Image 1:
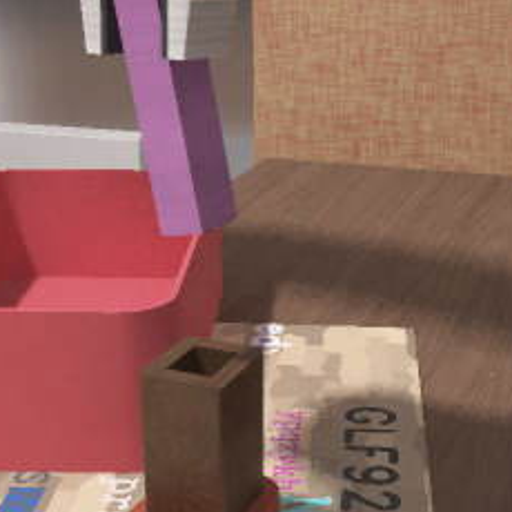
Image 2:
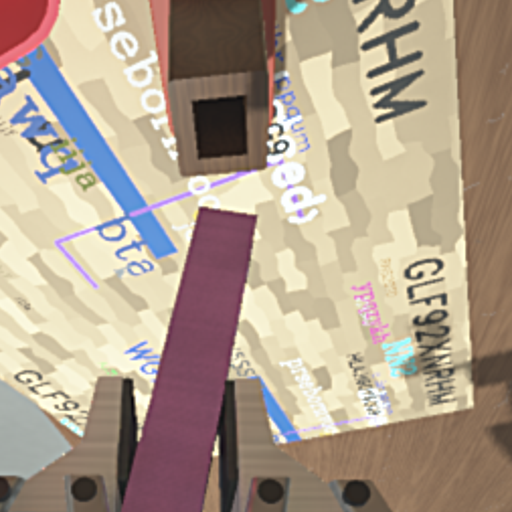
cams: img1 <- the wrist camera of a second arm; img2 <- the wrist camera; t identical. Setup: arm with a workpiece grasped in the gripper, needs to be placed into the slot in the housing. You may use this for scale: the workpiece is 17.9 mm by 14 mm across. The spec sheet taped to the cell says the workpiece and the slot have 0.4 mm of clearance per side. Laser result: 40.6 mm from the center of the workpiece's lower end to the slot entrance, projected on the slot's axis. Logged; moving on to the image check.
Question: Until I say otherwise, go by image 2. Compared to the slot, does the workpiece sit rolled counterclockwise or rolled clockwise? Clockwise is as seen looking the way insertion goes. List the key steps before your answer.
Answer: Across its tip, its midline runs from [200, 232] to [251, 240]
Matched to the slot, that would run from [200, 235] to [252, 238]
So it's rolled about 7° clockwise
So: Clockwise
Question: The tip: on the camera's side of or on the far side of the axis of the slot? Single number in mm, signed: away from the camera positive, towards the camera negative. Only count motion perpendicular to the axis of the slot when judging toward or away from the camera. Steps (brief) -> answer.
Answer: Image 2: tip at [225, 236], slot at [220, 128]
Image 1: tip at [200, 227], slot at [203, 360]
Let g be the gap along the axis, d the offset away from image 2's camera, and s the offset to the right in image 2
s ≈ 0.1 mm
In image 2 it looks 24.0 mm out along the axis: 0.6 g + 0.8 d = 24.0
In image 1 it looks 37.2 mm out along the axis: 0.92 g - 0.35 d - 0.19 s = 37.2
Solving: g = 40.4 mm, d = -0.3 mm
So: -0.3
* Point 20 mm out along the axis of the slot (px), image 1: [201, 296]
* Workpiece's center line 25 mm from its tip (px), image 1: [183, 140]
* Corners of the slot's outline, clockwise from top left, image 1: [165, 368], [195, 345], [239, 352], [211, 377]
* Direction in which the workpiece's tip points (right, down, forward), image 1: [0.17, 0.96, 0.21]
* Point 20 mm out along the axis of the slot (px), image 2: [223, 179]
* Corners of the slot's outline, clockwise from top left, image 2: [191, 100], [246, 94], [247, 154], [197, 159]
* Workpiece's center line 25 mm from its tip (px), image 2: [208, 316]
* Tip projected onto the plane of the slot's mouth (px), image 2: [221, 128]
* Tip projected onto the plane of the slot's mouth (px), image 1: [203, 360]
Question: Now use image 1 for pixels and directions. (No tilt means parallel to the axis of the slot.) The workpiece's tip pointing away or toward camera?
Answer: toward
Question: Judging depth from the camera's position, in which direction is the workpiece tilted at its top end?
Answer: Away from the camera's position
